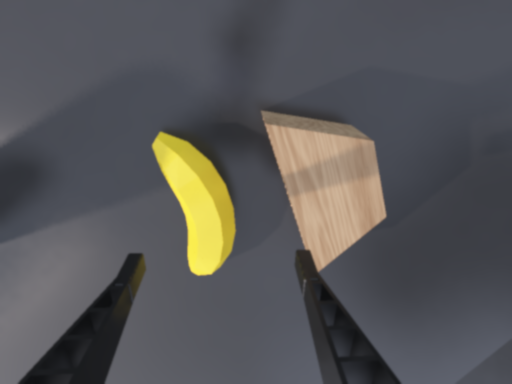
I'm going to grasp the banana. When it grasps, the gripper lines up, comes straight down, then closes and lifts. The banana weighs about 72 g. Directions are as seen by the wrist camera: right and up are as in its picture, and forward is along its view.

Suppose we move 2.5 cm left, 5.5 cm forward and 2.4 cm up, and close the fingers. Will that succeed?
Yes.

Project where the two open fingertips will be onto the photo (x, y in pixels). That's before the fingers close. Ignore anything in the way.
[138, 211] and [252, 209]

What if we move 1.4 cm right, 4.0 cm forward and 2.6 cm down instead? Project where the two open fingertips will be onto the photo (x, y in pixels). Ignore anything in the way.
[186, 286] and [307, 282]

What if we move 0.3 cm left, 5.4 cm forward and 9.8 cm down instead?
[168, 378] and [282, 373]

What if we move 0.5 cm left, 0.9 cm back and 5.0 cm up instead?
[128, 169] and [287, 168]

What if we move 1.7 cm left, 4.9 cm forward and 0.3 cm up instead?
[146, 242] and [263, 240]
